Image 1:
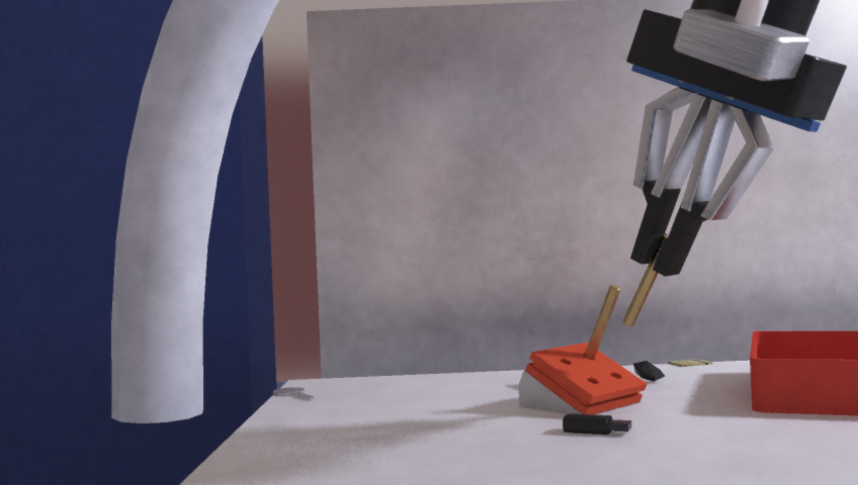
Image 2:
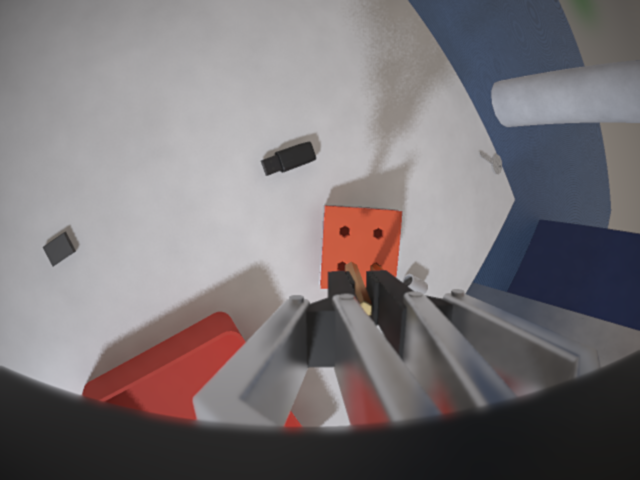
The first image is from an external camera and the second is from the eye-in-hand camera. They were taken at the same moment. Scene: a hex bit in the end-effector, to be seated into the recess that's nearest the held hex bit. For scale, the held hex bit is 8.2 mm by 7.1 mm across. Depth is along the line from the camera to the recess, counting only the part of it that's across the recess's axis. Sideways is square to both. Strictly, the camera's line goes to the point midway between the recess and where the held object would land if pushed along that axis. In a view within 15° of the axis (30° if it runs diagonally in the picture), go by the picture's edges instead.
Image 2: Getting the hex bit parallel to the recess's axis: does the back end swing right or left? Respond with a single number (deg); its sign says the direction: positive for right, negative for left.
3
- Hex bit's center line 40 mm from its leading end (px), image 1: (651, 273)
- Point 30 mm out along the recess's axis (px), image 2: (346, 276)
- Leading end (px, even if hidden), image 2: (351, 267)
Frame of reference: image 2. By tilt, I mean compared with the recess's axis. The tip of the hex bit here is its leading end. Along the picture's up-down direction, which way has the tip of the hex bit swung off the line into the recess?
Upward
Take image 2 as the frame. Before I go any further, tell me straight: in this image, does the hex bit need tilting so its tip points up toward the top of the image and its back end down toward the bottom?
No
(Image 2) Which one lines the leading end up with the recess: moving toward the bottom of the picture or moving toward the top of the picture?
Down
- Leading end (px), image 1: (627, 324)
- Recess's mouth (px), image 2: (342, 267)
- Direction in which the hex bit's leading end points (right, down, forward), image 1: [-0.32, 0.89, 0.33]
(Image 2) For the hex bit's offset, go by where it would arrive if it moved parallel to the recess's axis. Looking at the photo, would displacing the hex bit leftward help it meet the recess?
Yes
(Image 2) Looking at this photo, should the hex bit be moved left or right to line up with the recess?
It should be moved left.
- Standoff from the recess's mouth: 41.9 mm
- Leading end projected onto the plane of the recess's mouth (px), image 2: (344, 255)
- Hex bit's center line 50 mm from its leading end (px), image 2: (359, 295)
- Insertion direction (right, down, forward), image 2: [-0.02, -0.13, 0.99]
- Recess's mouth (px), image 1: (615, 375)
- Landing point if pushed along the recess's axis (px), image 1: (607, 376)
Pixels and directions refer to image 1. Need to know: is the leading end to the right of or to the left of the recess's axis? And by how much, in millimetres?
Left, 5.2 mm
